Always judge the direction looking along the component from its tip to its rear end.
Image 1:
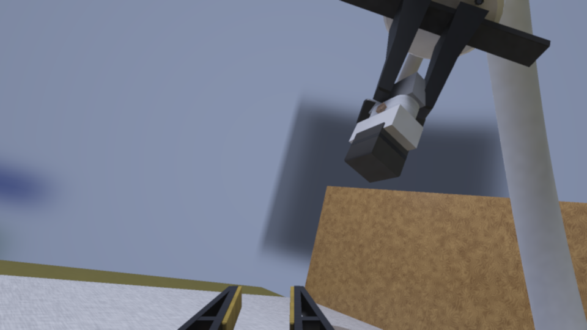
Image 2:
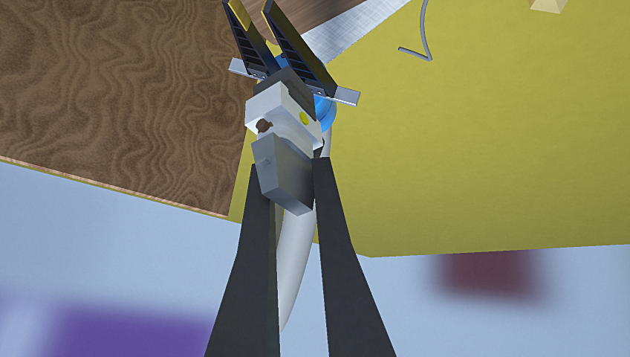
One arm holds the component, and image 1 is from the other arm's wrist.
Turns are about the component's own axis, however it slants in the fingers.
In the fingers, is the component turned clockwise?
Yes
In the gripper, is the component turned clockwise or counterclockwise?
Clockwise
